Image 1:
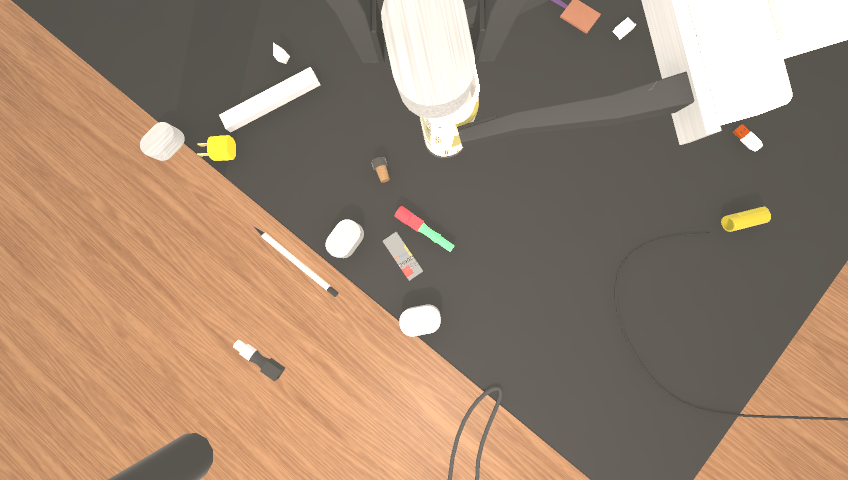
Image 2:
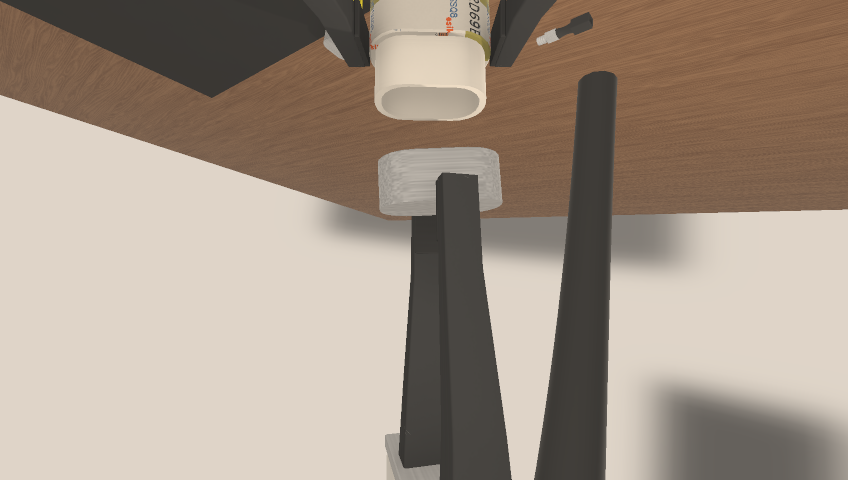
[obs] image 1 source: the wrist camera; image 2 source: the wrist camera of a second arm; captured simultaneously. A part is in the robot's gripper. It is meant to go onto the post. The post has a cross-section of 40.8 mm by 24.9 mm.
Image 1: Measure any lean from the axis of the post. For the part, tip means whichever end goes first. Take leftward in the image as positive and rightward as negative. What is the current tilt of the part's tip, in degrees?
-2°
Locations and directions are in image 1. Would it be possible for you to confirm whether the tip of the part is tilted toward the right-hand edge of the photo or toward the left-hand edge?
It is tilted toward the right-hand edge.
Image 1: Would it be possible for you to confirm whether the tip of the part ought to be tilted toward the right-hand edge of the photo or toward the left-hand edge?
It ought to be tilted toward the left-hand edge.
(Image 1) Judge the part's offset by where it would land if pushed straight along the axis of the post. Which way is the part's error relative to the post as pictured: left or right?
Left
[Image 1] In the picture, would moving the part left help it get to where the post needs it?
No
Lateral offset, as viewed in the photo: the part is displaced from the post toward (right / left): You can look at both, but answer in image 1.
Left
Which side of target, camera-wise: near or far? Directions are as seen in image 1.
Near.
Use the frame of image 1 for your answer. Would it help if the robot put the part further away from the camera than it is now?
Yes
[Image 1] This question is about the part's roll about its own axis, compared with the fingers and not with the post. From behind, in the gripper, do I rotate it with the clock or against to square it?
with
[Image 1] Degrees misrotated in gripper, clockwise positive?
-11°
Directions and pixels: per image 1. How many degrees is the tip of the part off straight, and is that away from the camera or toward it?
4°, away from the camera
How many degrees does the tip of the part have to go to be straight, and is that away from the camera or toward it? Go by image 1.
4°, toward the camera
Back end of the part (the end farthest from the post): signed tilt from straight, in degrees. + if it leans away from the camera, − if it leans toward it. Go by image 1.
-4°
